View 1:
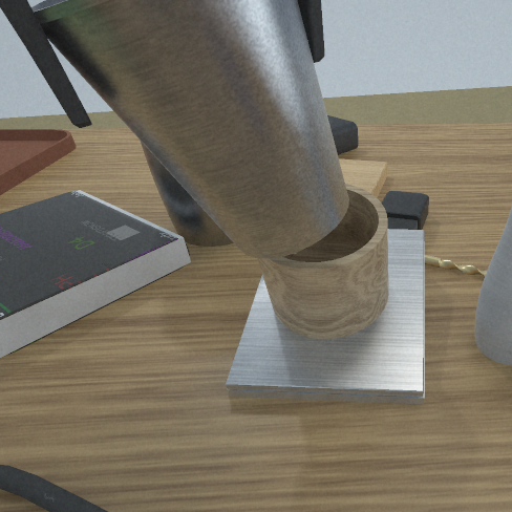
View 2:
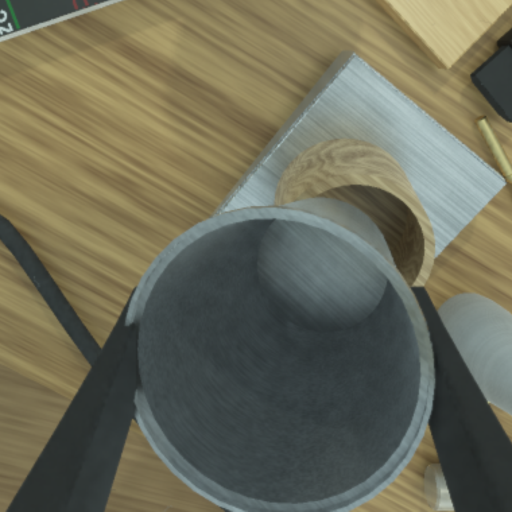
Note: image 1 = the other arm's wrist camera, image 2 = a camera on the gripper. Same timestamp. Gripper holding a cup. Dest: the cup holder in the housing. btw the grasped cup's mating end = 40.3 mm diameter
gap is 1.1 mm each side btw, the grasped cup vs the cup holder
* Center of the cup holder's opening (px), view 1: [319, 221]
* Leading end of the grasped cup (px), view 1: [292, 217]
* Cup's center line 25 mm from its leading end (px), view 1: [256, 150]
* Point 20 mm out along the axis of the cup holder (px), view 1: [311, 172]
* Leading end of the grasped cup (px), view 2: [321, 266]
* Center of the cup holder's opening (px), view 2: [354, 251]
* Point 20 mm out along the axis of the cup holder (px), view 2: [361, 283]
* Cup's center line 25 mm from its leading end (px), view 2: [309, 291]
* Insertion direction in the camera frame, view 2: [0.00, -0.23, 0.97]
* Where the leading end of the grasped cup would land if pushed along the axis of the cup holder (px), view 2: [320, 255]
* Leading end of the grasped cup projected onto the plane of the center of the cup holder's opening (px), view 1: [295, 234]

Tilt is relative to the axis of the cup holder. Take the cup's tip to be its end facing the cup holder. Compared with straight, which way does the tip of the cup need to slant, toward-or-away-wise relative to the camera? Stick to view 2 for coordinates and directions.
Toward the camera

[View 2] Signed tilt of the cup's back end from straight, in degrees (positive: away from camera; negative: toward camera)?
-13.2°

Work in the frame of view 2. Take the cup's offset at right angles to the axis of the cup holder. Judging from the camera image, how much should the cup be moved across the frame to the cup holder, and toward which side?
10 mm toward the right

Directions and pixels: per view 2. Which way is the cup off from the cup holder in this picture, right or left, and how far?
Left, 10 mm

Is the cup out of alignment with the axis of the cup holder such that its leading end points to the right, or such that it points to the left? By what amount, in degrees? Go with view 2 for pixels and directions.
Right, 8.8 degrees

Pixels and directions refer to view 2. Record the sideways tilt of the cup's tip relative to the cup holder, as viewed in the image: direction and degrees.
Right, 8.8°
